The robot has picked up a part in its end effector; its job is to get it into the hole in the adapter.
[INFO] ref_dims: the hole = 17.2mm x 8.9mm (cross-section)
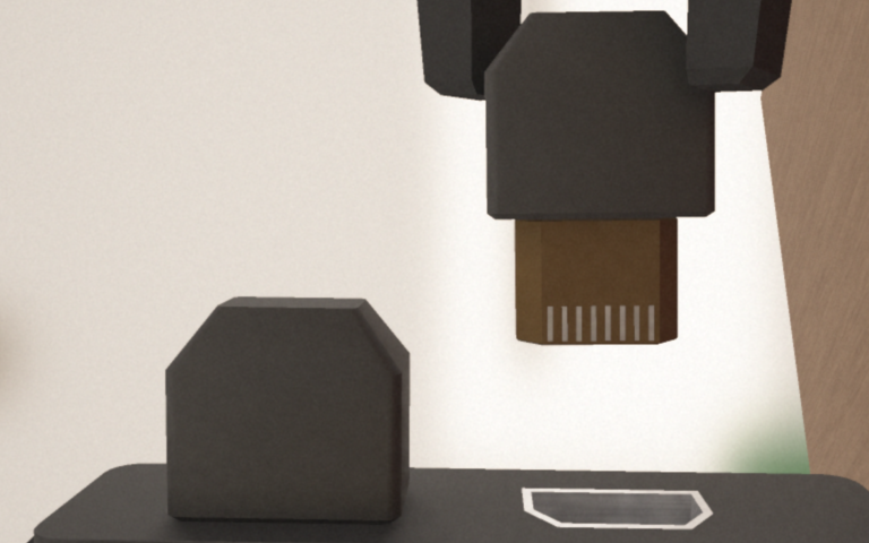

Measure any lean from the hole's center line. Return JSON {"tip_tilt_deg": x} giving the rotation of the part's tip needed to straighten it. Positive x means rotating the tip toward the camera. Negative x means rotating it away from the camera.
{"tip_tilt_deg": -2}
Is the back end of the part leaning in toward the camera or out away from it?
away
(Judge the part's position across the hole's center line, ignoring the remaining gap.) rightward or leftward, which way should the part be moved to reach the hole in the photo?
rightward
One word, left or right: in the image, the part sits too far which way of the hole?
left
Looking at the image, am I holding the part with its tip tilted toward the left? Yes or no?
No
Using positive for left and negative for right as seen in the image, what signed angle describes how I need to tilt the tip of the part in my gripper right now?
2°
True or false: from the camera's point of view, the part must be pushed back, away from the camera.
False
